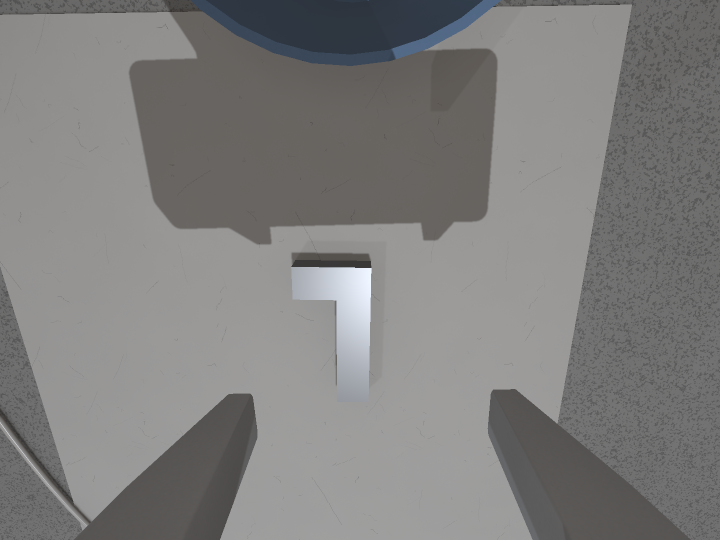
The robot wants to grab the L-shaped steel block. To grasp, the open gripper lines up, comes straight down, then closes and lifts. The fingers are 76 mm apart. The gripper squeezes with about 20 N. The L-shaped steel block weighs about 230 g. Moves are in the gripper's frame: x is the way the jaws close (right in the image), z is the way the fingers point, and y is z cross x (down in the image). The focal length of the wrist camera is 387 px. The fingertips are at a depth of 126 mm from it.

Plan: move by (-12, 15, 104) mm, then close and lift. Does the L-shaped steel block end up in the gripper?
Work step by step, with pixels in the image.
Open fingertips: (285, 320) and (413, 317)
Their height above the table: 7 mm
Way in: clear.
The fingers overlap it by 6 mm from their tips.
Width at the pads: 18 mm
Once gripped, the pads press on it head-on.
Weight: about 230 g
Center of mass: (345, 322), 5 mm horizontally from the middle of where it's gripped
The pads can hold that.
Answer: Yes.
